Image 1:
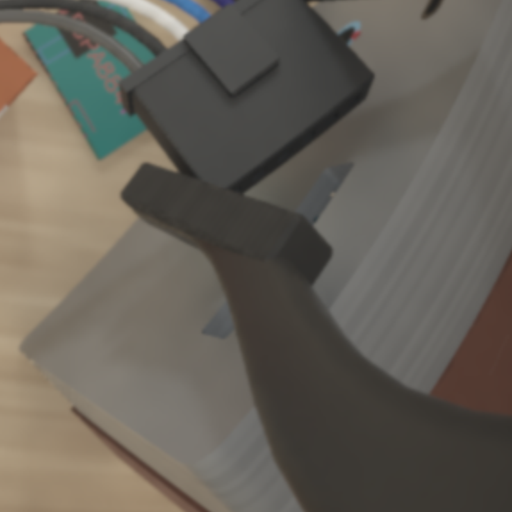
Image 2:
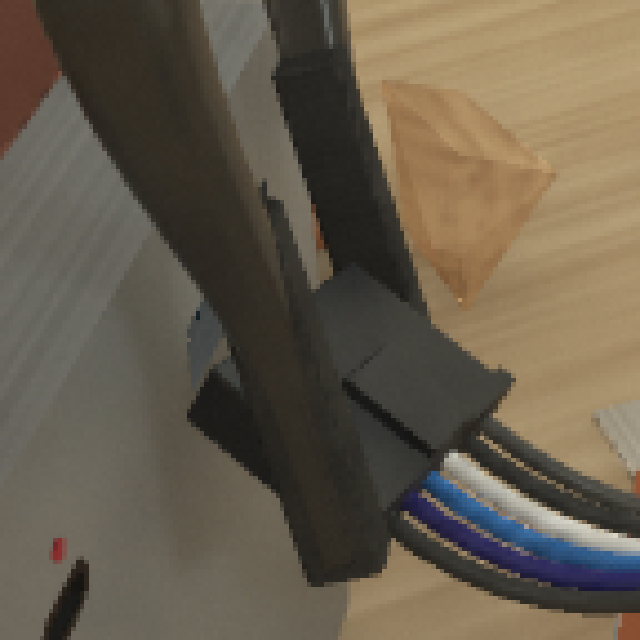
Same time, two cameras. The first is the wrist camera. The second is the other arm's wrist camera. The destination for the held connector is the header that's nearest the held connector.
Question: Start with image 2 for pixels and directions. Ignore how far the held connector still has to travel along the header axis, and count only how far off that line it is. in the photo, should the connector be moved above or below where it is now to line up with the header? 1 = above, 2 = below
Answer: 1

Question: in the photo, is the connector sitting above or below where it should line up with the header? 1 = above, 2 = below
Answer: 2

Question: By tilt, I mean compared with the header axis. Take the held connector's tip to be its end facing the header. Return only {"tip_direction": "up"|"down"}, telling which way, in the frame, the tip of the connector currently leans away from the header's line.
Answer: {"tip_direction": "up"}

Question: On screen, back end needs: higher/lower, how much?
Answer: Higher, 33°

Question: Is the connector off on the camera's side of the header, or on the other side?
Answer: the camera's side

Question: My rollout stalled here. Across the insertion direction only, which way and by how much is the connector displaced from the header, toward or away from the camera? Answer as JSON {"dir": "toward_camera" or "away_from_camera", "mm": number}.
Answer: {"dir": "toward_camera", "mm": 9}
